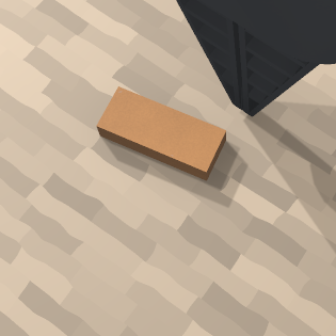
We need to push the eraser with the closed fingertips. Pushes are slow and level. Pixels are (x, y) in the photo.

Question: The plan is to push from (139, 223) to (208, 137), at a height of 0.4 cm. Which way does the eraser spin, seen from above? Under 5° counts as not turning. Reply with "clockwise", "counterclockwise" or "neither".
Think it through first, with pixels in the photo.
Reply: In the photo, it goes mostly up.
The center of mass is at (162, 133).
The push's line passes right of the center of mass.
Pushing up, right of the center of mass, turns it counterclockwise.
Answer: counterclockwise
